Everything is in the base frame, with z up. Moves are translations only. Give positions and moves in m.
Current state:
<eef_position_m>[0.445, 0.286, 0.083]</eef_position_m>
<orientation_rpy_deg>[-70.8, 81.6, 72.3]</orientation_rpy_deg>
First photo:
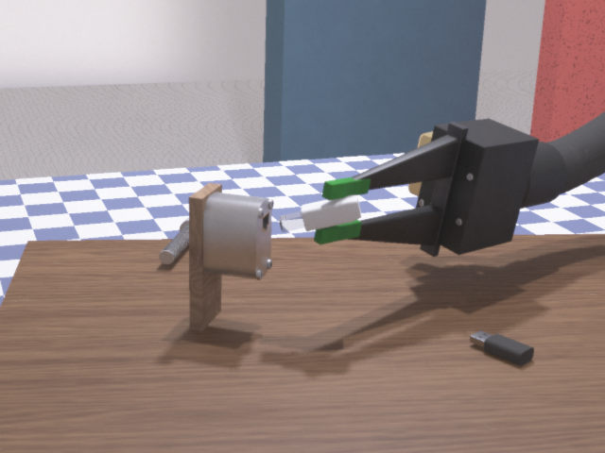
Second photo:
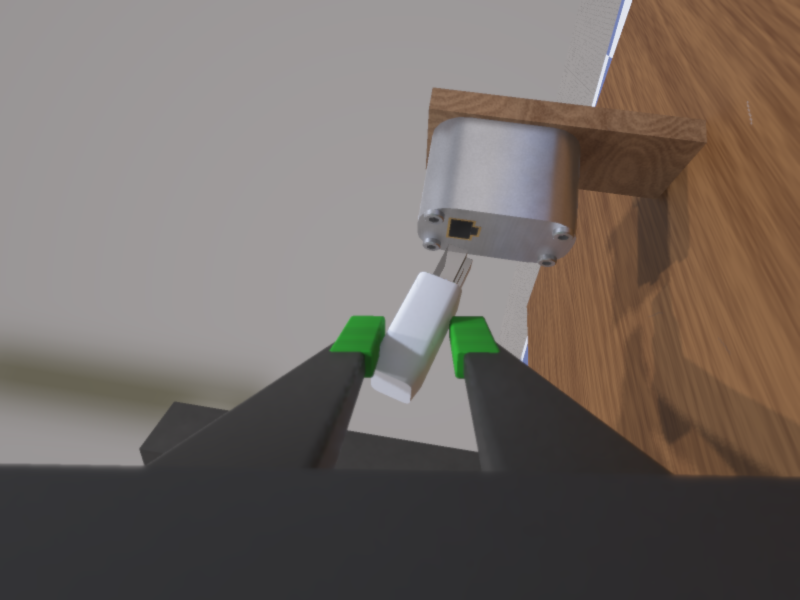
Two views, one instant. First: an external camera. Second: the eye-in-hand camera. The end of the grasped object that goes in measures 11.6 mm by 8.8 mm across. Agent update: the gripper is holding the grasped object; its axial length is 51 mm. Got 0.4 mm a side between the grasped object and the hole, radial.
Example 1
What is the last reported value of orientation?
[-70.8, 81.6, 72.3]
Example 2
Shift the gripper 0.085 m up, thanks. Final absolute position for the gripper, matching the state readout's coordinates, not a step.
[0.445, 0.286, 0.168]
